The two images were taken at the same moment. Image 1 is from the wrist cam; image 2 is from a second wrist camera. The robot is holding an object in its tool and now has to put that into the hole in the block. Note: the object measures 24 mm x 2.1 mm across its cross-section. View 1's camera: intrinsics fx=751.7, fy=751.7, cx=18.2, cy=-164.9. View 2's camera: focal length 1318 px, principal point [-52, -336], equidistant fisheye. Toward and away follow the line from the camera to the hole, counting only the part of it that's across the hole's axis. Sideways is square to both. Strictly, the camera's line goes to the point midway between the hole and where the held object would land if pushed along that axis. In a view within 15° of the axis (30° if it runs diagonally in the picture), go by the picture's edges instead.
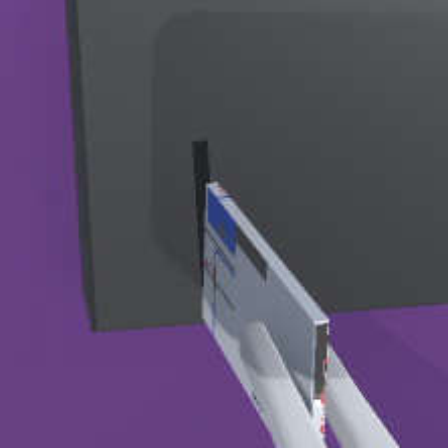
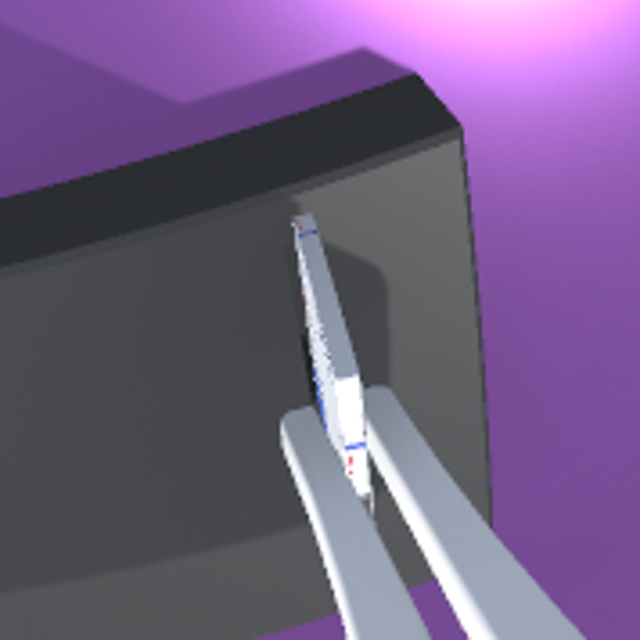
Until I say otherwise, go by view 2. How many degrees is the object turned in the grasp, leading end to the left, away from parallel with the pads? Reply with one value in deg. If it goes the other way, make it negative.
-9

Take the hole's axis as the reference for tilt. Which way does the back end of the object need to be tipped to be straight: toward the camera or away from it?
The back end needs to be tipped away from the camera.

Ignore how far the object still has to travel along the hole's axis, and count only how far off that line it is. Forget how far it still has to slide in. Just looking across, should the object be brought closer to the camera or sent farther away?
farther away

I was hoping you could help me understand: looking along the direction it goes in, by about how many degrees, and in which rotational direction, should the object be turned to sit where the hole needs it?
2° counterclockwise
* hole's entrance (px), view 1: [204, 212]
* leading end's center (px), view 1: [209, 249]
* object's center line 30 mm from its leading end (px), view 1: [309, 396]
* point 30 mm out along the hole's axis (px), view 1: [267, 318]
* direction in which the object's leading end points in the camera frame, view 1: [-0.19, -0.10, 0.98]
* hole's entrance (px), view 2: [310, 324]
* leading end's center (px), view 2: [315, 307]
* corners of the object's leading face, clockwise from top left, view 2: [292, 216], [311, 212], [335, 390], [317, 394]
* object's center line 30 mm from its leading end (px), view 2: [356, 469]
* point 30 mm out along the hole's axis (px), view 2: [397, 499]
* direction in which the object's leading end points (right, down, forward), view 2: [0.12, -0.05, 0.99]
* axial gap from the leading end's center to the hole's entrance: 2.9 mm
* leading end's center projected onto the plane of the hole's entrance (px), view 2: [307, 292]
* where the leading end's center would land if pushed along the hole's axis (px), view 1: [204, 240]
